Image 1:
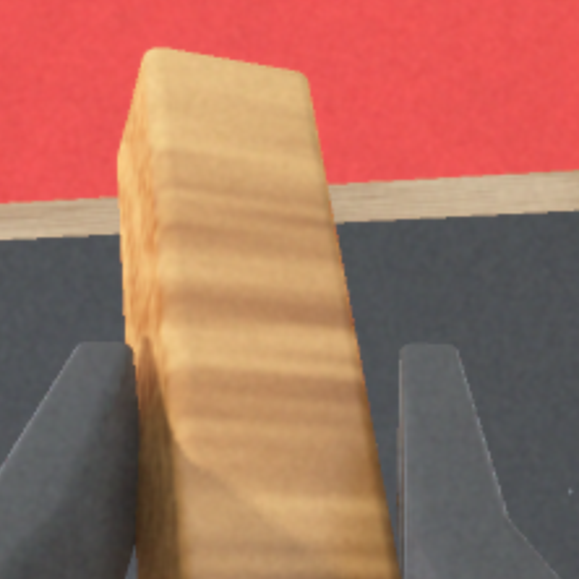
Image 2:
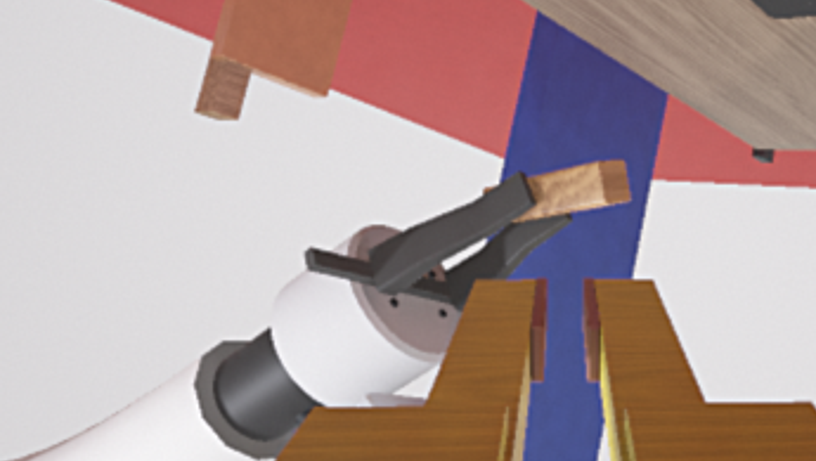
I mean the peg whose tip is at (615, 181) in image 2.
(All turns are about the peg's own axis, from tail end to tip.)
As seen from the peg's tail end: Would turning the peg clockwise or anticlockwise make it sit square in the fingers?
anticlockwise

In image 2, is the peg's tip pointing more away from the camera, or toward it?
toward

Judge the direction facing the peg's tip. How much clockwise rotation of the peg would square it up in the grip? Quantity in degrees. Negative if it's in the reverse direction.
19.1

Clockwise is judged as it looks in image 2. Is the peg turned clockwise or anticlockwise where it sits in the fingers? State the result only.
anticlockwise
